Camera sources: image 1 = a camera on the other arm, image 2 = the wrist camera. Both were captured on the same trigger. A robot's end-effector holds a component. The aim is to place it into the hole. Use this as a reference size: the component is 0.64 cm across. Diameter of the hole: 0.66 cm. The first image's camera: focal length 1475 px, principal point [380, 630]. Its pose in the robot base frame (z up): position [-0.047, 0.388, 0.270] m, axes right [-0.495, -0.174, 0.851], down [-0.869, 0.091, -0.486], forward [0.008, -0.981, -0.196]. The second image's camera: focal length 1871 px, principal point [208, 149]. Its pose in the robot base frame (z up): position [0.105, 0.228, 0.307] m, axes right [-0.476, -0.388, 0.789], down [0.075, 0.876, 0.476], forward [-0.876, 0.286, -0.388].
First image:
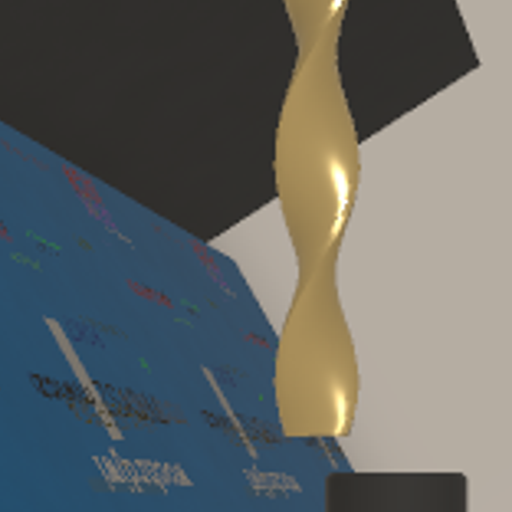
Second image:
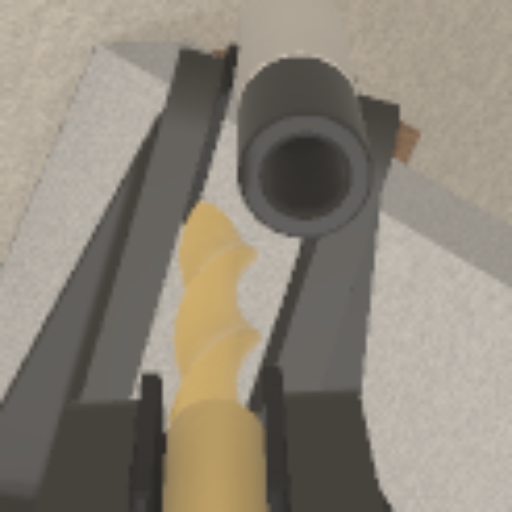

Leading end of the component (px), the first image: [316, 436]
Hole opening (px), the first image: [396, 472]
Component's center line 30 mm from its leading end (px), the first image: [317, 25]
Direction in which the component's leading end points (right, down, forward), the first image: [-0.01, 0.99, 0.10]
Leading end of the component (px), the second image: [219, 233]
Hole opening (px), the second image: [305, 176]
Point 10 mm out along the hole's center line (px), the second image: [310, 216]
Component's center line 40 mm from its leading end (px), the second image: [215, 462]
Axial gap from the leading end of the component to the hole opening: 2.7 mm
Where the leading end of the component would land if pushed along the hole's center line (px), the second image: [219, 222]
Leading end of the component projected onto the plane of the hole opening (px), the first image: [316, 471]

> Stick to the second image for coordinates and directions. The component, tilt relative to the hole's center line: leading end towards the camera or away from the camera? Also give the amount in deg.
Towards, 1°

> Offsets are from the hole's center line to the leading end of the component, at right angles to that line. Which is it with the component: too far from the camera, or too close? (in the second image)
Too far from the camera, 3.8 mm.

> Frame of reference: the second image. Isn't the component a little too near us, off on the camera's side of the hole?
No

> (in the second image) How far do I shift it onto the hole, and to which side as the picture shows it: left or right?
7.4 mm to the right

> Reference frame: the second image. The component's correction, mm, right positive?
7.4 mm

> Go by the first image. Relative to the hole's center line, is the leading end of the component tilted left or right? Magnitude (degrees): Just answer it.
0°
